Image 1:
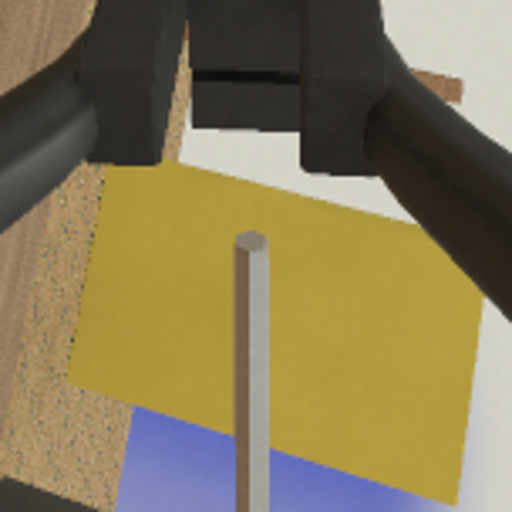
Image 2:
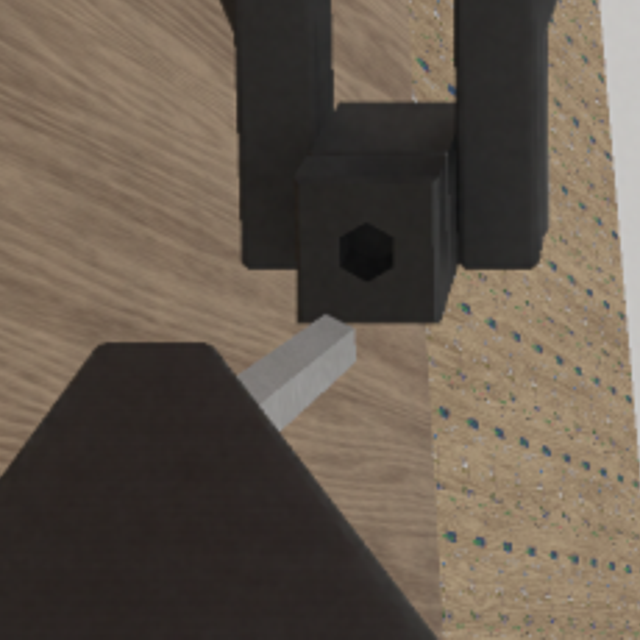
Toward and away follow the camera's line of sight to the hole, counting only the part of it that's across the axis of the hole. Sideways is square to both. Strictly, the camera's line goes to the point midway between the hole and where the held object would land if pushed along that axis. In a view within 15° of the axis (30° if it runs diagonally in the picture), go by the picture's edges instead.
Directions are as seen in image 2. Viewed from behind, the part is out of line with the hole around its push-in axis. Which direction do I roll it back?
Clockwise
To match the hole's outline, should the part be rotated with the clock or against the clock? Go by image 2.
with
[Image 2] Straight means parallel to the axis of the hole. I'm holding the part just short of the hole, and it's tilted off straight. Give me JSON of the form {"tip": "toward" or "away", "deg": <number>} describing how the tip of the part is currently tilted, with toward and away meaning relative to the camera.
{"tip": "away", "deg": 13}
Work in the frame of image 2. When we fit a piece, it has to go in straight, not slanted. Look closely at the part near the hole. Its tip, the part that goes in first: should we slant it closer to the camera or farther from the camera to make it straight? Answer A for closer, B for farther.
A
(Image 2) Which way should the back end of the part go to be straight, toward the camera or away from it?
Away from the camera, by 13°.
